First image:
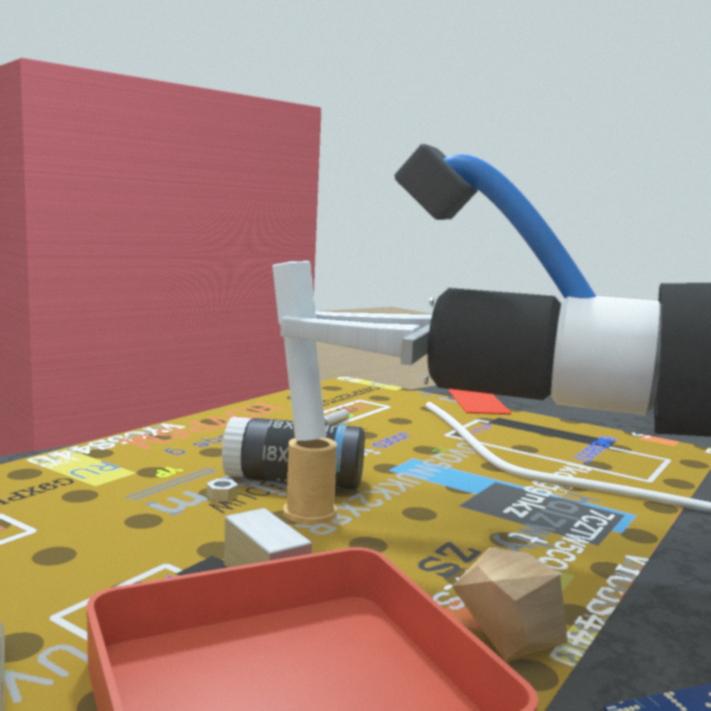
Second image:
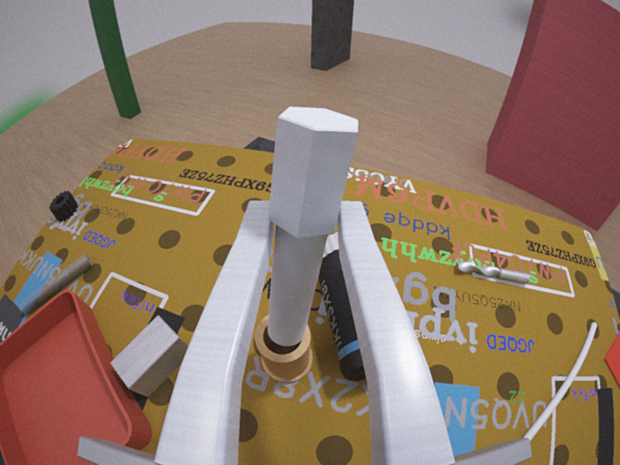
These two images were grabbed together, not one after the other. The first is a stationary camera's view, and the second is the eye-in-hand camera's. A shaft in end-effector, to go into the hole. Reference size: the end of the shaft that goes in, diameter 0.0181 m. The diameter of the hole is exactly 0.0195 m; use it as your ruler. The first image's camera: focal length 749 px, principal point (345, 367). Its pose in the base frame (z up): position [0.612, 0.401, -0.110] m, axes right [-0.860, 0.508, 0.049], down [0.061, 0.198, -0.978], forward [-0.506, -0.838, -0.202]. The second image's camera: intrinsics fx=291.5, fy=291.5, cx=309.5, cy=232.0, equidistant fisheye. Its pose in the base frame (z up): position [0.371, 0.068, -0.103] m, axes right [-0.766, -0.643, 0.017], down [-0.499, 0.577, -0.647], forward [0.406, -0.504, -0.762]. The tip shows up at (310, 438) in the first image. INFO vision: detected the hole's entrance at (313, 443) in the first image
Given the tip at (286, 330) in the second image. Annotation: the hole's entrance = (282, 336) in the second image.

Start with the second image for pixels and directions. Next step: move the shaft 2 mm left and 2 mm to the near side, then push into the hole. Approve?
No. Swing the shaft's upper end 10 deg left and 11 deg to the near side, pivoting on its tip. Then make that move, and guide it straight in.
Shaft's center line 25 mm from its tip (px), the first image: (306, 395)
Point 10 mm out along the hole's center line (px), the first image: (313, 426)
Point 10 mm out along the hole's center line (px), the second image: (281, 328)
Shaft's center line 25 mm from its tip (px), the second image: (291, 298)
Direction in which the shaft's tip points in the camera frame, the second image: [-0.14, 0.79, 0.60]
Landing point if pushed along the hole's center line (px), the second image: (286, 332)
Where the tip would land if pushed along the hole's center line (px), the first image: (310, 442)
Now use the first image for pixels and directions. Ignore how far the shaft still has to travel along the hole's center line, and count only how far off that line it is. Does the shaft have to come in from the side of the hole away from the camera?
Yes
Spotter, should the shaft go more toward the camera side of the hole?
Yes
